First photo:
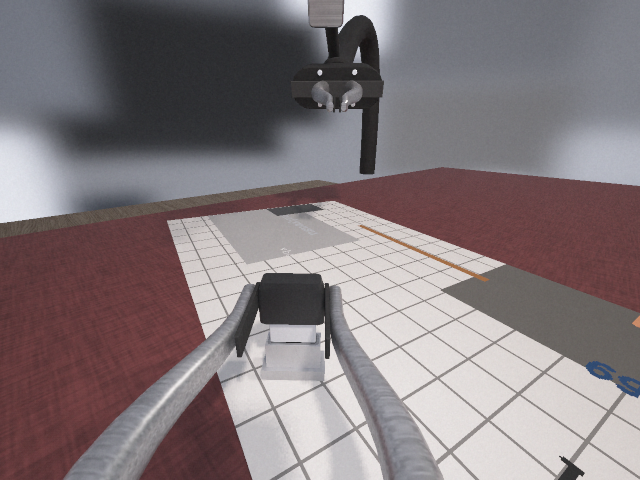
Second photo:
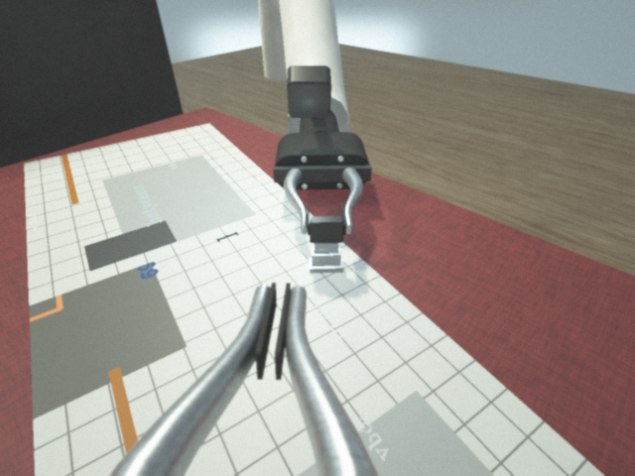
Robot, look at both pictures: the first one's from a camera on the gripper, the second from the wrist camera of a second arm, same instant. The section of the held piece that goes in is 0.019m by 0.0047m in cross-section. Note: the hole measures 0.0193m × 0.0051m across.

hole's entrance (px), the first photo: (293, 338)
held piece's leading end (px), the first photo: (293, 338)
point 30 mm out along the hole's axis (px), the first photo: (292, 276)
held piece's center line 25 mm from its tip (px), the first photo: (291, 288)
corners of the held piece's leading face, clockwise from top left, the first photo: (272, 334), (316, 335), (315, 342), (270, 342)
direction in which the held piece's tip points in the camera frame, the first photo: [-0.02, 0.91, 0.42]
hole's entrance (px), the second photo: (326, 251)
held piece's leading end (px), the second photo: (326, 251)
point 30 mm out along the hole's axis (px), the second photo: (326, 220)
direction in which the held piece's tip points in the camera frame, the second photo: [0.00, 0.80, 0.60]
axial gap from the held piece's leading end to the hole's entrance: 0 mm
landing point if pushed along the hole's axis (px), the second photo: (326, 251)
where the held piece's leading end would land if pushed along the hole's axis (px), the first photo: (293, 339)
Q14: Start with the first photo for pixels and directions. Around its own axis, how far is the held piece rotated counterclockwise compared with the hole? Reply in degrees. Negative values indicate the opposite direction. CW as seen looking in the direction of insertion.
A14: 0
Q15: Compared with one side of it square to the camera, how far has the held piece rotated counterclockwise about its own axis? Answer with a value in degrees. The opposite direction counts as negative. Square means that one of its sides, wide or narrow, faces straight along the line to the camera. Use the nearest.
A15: -7
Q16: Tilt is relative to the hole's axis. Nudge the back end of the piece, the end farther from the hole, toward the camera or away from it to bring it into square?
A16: Away from it
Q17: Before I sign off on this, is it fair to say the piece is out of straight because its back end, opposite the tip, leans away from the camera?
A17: No
